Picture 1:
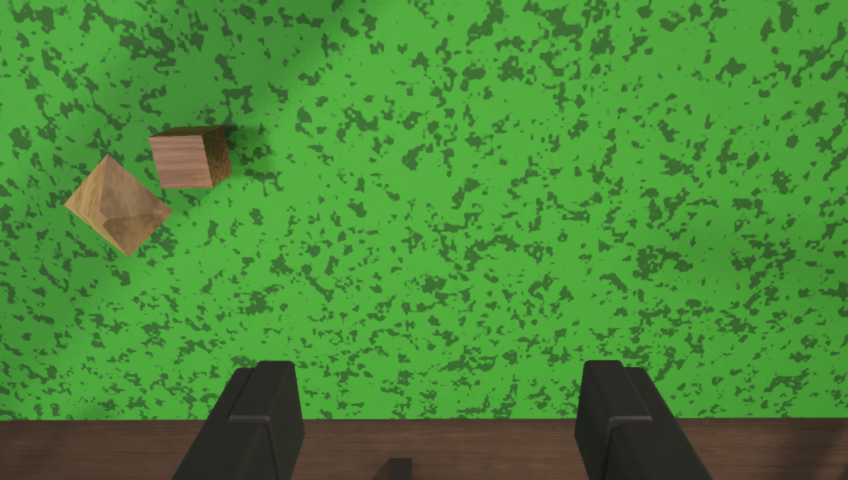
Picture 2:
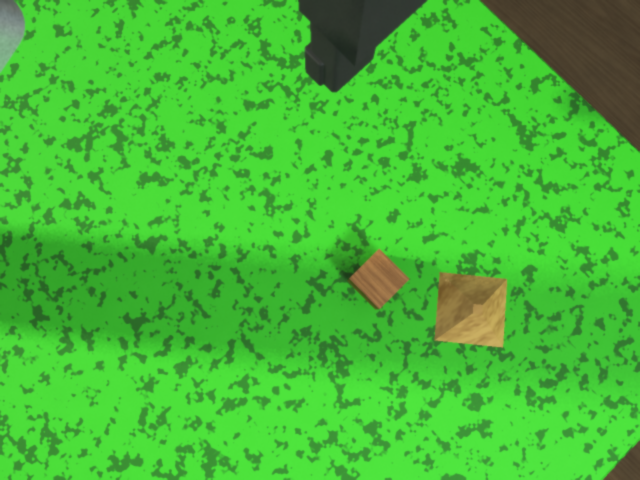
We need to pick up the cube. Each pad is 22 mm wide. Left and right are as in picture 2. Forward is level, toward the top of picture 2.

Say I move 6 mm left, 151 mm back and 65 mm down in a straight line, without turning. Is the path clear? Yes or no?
Yes
